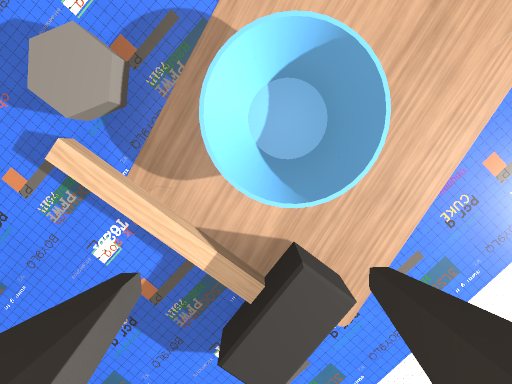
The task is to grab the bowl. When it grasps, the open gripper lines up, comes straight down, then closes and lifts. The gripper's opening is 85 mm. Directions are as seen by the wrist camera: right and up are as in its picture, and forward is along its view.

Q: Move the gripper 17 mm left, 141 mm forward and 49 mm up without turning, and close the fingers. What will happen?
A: It swings in the fingers, since they grip too far from its center of mass.
